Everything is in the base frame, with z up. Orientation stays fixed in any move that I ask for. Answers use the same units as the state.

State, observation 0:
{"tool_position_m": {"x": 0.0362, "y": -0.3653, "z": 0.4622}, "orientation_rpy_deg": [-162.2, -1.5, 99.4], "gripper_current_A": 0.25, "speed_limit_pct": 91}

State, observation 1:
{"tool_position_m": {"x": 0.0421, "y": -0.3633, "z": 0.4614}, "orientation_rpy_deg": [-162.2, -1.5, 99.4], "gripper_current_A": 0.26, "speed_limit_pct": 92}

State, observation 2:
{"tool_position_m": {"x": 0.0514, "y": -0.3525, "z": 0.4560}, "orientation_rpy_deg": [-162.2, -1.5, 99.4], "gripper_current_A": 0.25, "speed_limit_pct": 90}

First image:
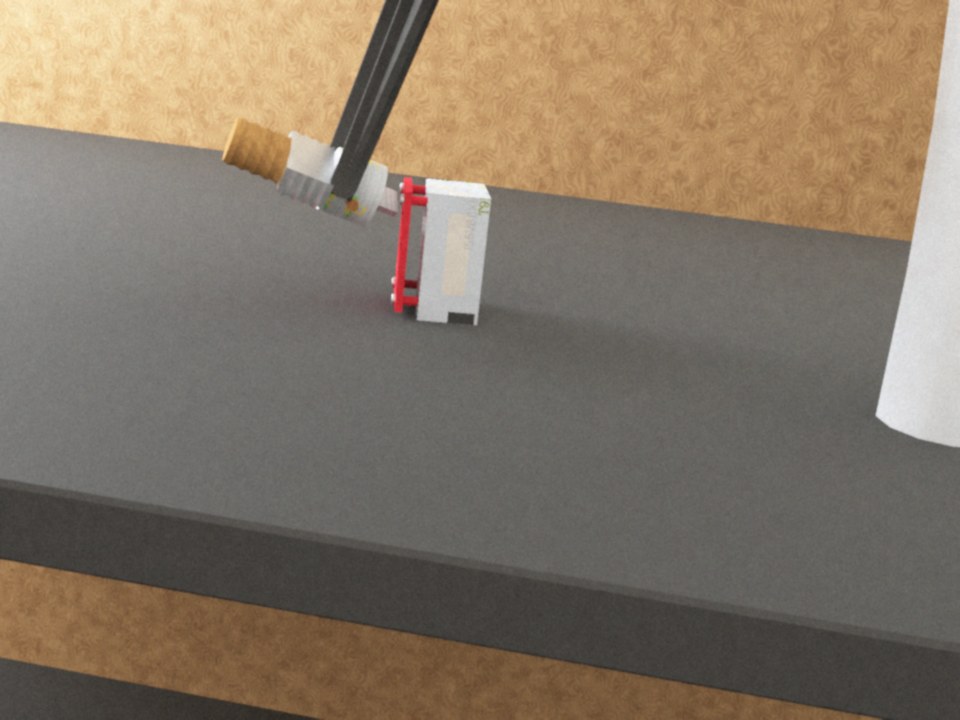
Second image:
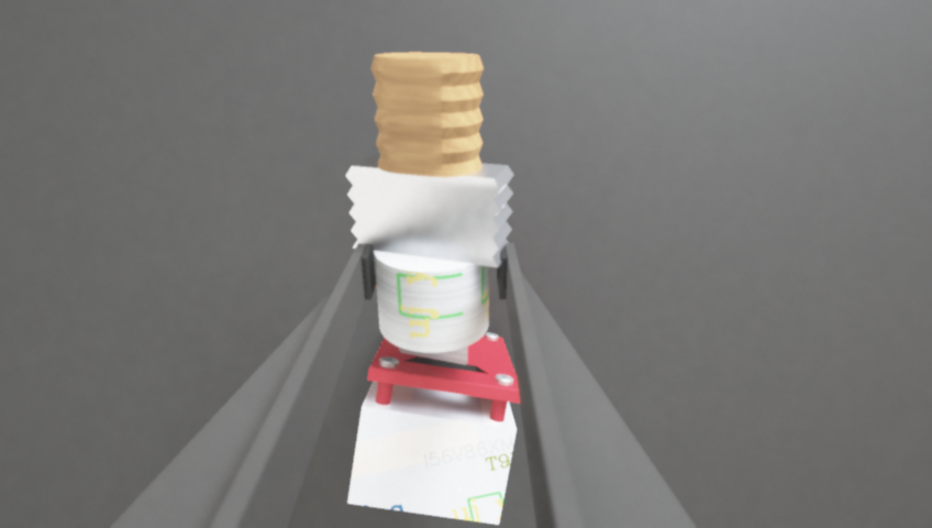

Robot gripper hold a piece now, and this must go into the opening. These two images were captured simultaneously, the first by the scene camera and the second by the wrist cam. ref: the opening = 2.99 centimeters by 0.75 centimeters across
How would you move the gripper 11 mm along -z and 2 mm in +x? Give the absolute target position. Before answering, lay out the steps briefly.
Now at {"x": 0.0514, "y": -0.3525, "z": 0.4560}
Move by {"x": 0.0020, "y": 0.0000, "z": -0.0110}
x: 0.0514 + 0.0020 = 0.0534
y: -0.3525 + 0.0000 = -0.3525
z: 0.4560 - 0.0110 = 0.4450
Answer: {"x": 0.0534, "y": -0.3525, "z": 0.4450}
